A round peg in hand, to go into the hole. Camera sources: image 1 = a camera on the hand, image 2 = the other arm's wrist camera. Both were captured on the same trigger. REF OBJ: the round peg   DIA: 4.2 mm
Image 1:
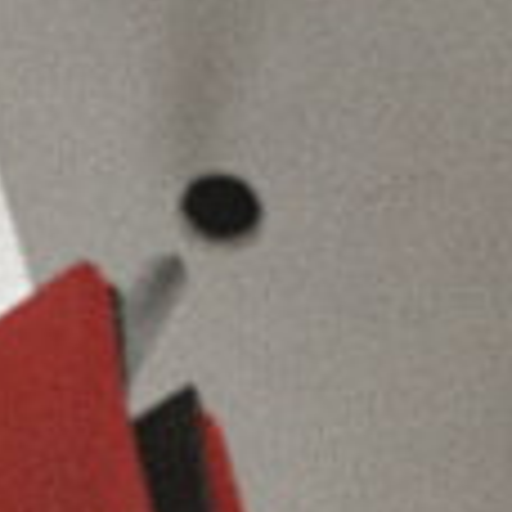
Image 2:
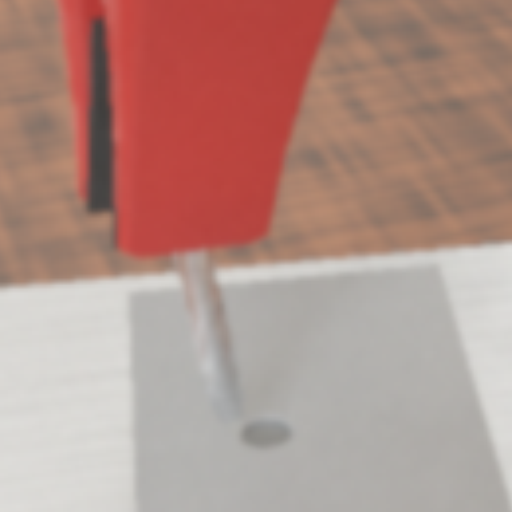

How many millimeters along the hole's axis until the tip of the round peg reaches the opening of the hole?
3.9 mm

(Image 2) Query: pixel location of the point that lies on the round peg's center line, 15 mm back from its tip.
(203, 298)

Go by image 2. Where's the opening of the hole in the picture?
(265, 430)

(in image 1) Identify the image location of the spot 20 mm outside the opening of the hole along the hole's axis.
(198, 371)

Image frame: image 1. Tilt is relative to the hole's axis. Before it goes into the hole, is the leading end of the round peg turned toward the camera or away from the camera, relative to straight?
away

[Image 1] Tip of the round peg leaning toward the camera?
No

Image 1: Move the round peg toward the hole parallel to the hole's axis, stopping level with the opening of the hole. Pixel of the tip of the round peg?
(174, 243)

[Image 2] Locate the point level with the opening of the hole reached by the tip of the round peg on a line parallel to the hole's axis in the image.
(233, 443)

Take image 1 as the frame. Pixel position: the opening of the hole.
(220, 212)

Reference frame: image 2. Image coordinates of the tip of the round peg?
(230, 416)

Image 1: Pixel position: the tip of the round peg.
(169, 271)

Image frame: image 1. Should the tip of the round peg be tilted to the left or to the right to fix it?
The tip should be tilted to the left.

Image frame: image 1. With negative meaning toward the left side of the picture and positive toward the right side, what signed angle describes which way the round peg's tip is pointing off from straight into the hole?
+10.1°

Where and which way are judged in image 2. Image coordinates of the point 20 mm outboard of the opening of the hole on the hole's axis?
(254, 285)

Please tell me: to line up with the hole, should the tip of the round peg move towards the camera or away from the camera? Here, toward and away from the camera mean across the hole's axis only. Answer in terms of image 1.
towards

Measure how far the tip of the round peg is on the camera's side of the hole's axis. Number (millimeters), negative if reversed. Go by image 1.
-3.3

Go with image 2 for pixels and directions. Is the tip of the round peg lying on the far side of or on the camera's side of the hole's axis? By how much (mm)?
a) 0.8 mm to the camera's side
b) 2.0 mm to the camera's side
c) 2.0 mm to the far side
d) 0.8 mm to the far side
b

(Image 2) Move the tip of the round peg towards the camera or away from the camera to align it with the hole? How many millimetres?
away, 2.0 mm

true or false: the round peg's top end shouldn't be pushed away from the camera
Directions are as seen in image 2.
true
